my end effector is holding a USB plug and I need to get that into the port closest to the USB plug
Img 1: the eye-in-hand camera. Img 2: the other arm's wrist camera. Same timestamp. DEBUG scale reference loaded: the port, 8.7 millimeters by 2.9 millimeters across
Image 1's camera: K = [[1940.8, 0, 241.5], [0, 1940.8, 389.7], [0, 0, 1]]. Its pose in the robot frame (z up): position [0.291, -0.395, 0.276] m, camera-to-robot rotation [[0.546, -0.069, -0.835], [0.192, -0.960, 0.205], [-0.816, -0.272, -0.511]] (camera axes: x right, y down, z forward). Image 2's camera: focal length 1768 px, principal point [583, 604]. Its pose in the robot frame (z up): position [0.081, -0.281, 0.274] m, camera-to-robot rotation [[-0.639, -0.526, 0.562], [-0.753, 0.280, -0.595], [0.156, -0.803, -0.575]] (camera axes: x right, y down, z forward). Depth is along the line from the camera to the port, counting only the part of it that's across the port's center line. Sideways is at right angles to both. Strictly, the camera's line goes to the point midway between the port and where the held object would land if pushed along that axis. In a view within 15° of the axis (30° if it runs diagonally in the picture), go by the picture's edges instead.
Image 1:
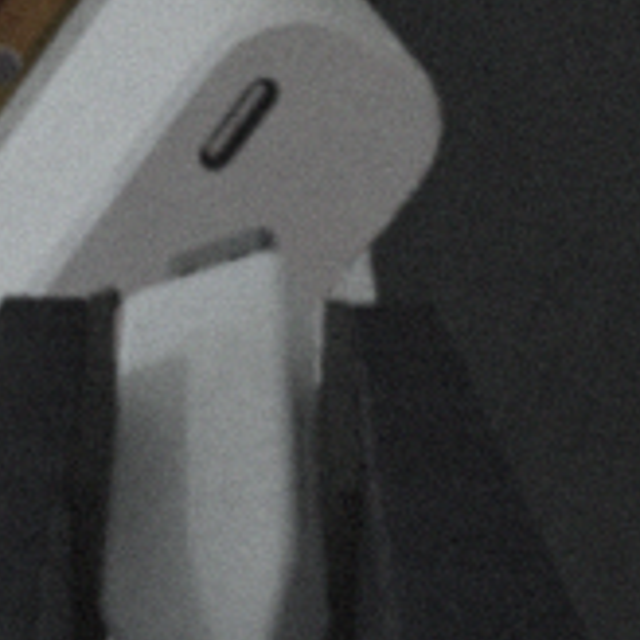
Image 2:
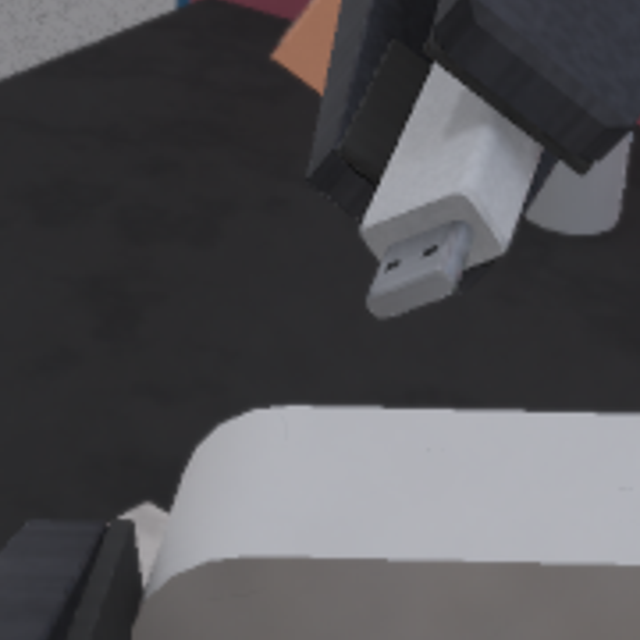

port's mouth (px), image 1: [238, 124]
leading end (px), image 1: [221, 253]
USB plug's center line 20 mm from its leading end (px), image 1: [217, 432]
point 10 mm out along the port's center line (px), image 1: [278, 188]
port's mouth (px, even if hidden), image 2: [337, 470]
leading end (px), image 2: [409, 296]
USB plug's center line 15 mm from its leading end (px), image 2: [455, 184]
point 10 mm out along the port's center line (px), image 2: [351, 401]
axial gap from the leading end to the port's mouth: 17 mm
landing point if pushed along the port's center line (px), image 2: [390, 409]
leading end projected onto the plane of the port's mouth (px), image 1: [156, 135]

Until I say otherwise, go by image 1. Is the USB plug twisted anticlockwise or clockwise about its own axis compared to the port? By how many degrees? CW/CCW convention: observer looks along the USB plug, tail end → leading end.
30.6 deg clockwise

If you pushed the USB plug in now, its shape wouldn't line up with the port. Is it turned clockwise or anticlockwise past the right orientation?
It's turned clockwise past it.

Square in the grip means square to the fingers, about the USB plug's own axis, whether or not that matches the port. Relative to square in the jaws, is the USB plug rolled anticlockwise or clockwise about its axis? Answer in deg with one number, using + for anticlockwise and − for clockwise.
+22.0

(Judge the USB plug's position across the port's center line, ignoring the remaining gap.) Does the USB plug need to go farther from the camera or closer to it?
Farther from the camera, by 3 mm.

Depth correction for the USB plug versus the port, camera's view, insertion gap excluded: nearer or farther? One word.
farther

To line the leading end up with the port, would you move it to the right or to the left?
right

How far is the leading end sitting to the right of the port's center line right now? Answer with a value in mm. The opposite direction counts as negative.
-6

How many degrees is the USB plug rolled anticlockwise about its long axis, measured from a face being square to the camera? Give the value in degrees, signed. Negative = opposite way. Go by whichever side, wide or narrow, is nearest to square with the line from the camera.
+22.0

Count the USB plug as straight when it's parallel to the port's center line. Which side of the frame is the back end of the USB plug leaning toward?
Left

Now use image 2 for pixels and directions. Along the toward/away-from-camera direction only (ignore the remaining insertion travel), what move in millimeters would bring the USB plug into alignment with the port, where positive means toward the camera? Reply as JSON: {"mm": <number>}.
{"mm": -6}
